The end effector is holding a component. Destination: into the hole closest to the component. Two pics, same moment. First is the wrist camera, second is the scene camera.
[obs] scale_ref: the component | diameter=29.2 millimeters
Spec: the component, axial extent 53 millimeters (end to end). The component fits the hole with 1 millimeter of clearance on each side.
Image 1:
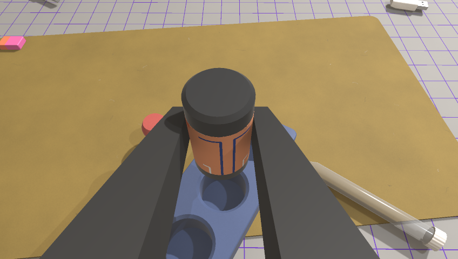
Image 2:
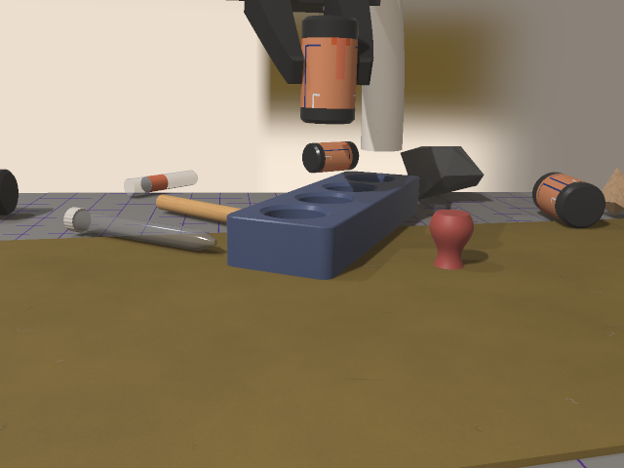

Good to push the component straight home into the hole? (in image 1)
Yes. It's lined up and straight, so guide it straight in.
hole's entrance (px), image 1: x=222, y=186
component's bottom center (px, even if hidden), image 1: x=221, y=156
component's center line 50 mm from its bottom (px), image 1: x=218, y=95
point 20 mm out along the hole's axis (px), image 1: x=222, y=173
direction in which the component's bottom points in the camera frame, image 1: [0.00, 0.56, 0.83]
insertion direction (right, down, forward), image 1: [0.00, 0.56, 0.83]
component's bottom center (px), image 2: x=327, y=122
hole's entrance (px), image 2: x=325, y=197
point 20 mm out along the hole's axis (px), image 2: x=326, y=161
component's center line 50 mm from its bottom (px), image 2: x=330, y=24
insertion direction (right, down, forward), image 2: [-0.02, 0.97, 0.24]
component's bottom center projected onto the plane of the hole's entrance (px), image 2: x=325, y=197
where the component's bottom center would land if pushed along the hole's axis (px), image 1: x=223, y=186
